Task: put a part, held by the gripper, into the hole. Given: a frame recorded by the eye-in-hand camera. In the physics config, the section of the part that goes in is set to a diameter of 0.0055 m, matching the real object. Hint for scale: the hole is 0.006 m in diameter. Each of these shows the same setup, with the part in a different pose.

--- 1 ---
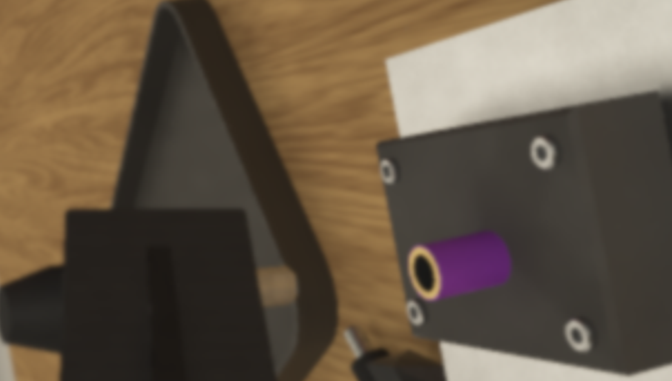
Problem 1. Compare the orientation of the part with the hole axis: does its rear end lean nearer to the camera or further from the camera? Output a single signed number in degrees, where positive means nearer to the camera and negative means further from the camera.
6.9
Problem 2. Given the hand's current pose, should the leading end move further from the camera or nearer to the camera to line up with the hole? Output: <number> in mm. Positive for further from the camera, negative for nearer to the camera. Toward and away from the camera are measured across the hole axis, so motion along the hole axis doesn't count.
2.9
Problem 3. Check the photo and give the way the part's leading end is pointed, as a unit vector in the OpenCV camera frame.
[0.94, -0.06, 0.33]

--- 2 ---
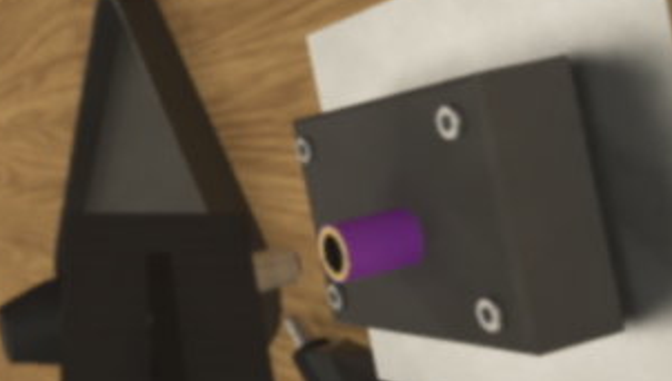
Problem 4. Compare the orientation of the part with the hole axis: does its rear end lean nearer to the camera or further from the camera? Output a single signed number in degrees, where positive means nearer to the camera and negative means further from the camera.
0.0
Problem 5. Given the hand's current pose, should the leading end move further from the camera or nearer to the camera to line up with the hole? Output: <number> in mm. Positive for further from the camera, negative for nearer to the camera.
0.0
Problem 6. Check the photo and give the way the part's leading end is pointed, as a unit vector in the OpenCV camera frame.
[0.95, -0.20, 0.25]

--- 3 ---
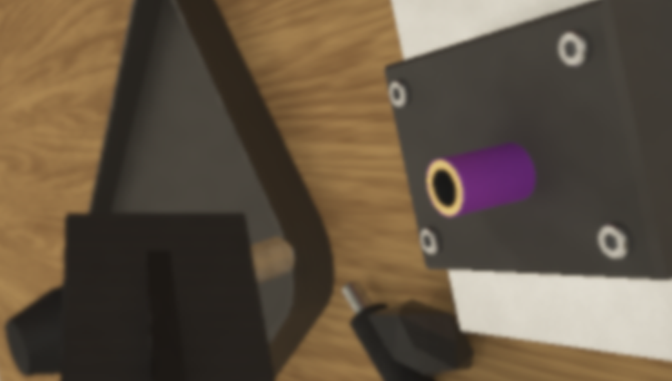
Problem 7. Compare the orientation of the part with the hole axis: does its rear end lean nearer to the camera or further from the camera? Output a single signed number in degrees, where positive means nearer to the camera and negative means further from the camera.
7.7
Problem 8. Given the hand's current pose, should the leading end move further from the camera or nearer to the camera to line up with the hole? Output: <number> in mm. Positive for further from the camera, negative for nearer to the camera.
-8.0
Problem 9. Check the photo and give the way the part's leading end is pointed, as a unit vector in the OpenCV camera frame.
[0.89, -0.26, 0.38]
